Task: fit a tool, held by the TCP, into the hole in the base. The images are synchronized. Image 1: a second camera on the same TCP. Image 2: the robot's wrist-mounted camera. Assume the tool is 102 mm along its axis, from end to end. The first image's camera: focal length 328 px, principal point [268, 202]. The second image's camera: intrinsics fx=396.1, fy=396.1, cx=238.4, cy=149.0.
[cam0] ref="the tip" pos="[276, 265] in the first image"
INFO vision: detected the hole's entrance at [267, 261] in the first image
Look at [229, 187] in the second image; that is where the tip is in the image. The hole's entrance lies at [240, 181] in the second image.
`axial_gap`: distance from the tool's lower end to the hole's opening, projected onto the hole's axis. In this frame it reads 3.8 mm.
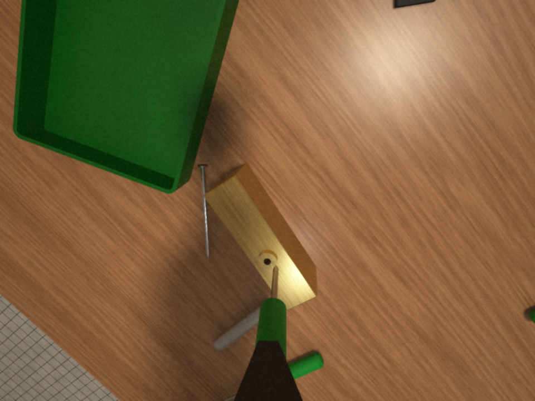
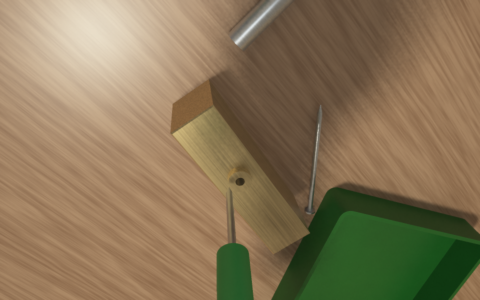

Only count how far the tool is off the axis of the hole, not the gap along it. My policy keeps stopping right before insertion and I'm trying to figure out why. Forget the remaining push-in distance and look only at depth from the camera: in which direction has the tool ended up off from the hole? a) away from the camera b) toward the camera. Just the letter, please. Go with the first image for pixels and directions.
b

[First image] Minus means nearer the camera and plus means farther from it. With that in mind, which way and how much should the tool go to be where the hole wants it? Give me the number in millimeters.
+1.2 mm

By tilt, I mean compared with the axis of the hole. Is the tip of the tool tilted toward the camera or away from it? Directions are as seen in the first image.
away

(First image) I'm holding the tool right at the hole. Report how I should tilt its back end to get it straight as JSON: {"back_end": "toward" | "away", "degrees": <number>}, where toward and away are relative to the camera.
{"back_end": "away", "degrees": 3}

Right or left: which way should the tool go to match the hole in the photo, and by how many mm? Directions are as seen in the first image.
Left, 5.2 mm

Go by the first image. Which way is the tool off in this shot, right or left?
It's off to the right.
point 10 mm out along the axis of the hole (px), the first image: [265, 270]
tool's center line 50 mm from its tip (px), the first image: [272, 323]
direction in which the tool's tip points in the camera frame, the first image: [0.05, -0.28, 0.96]
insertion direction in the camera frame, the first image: [0.12, -0.31, 0.94]
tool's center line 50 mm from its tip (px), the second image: [233, 276]
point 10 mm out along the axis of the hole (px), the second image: [243, 194]
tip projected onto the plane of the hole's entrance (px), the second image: [228, 182]
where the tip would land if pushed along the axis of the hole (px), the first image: [276, 261]
